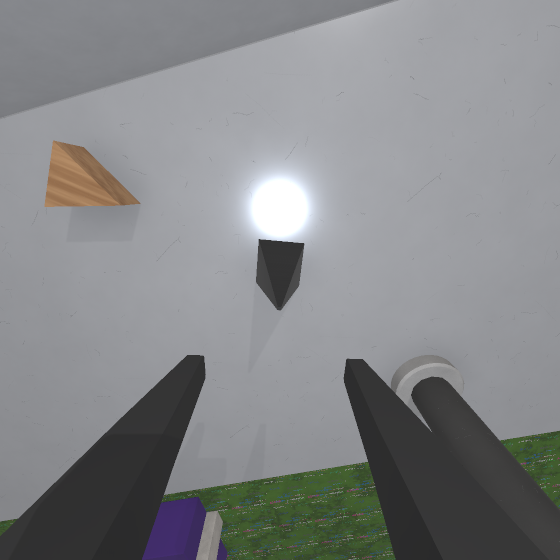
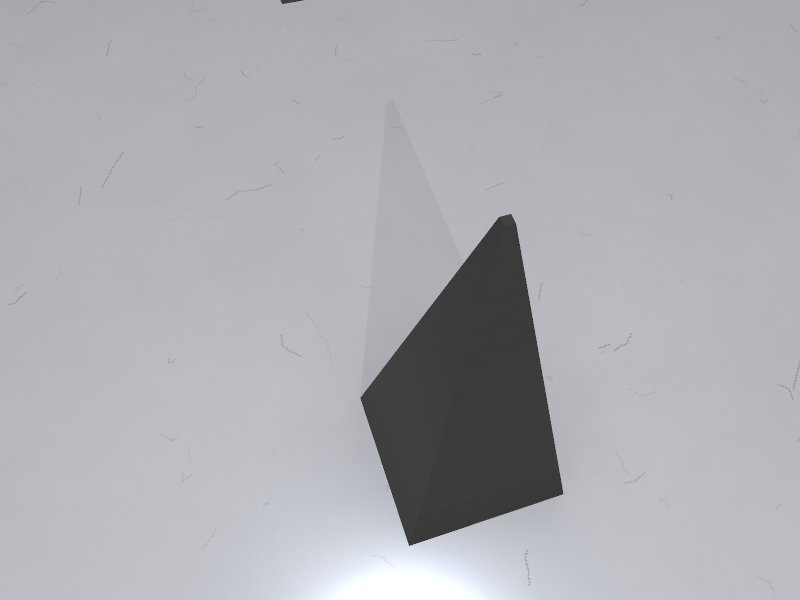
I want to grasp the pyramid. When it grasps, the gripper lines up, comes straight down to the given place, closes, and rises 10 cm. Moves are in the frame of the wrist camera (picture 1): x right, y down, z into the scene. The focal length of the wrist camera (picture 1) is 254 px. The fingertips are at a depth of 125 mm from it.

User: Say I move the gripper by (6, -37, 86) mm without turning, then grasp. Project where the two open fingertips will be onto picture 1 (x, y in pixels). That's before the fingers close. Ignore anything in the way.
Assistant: (242, 285) and (325, 287)

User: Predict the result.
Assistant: It's held firmly, and lifts cleanly.

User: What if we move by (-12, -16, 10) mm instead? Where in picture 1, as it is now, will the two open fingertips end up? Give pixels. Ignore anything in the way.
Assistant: (187, 329) and (317, 332)

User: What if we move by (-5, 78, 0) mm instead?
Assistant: (194, 523) and (334, 526)

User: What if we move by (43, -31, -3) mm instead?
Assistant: (293, 303) and (435, 307)

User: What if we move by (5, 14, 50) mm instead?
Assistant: (233, 362) and (333, 364)
